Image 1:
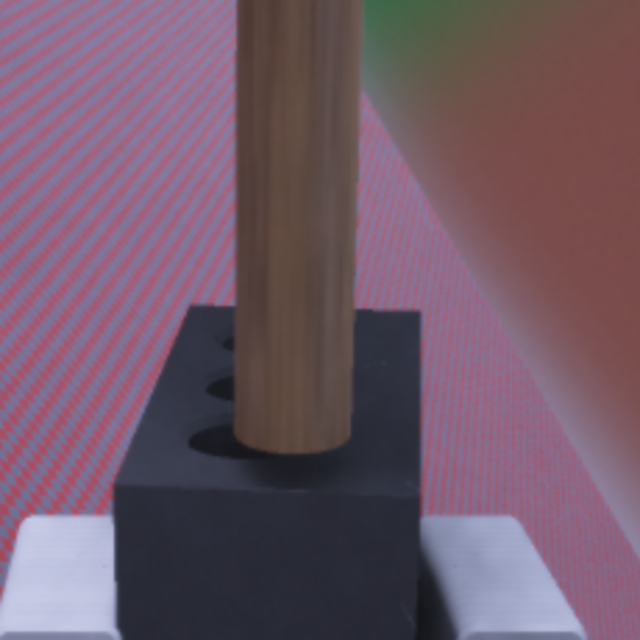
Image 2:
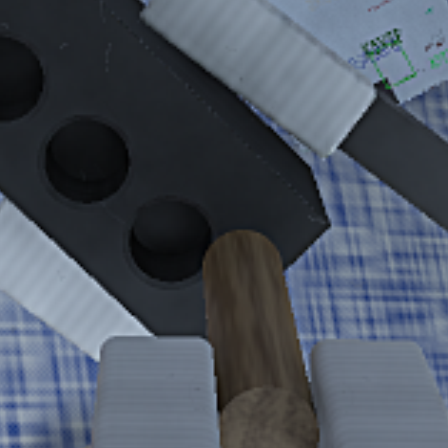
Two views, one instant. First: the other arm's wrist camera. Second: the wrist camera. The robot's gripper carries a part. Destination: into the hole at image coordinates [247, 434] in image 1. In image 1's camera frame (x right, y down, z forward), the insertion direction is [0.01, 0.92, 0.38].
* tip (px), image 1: (292, 433)
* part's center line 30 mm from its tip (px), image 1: (298, 68)
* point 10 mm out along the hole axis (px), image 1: (247, 326)
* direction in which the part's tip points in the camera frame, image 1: [0.01, 0.92, 0.38]
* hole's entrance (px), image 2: (170, 243)
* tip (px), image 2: (242, 268)
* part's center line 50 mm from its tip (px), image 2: (263, 413)
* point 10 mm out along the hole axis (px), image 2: (171, 265)
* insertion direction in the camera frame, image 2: [0.01, -0.28, 0.96]
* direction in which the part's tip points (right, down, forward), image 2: [0.01, -0.28, 0.96]
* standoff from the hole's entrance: 3.2 mm
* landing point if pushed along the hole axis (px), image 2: (241, 261)
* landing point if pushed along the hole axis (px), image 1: (291, 468)
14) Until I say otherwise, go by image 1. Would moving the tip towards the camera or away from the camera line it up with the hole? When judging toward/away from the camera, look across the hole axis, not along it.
away
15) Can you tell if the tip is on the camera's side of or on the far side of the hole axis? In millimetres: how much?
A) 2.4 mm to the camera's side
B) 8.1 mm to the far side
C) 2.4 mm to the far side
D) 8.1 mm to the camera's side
D
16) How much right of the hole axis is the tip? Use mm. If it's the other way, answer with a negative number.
3.9
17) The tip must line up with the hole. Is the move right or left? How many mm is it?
left, 3.9 mm
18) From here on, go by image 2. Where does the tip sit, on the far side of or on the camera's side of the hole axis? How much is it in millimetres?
far side, 3.0 mm
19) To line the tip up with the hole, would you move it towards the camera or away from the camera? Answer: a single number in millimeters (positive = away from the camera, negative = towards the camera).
-3.0
